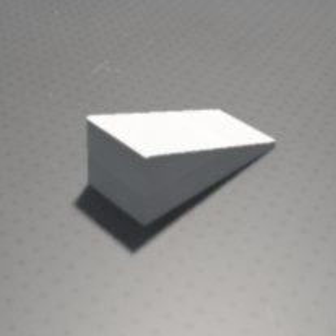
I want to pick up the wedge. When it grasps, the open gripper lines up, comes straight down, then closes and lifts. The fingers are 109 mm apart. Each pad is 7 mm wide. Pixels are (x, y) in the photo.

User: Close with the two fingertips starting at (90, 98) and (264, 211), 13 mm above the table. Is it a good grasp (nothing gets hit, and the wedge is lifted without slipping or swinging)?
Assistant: Yes
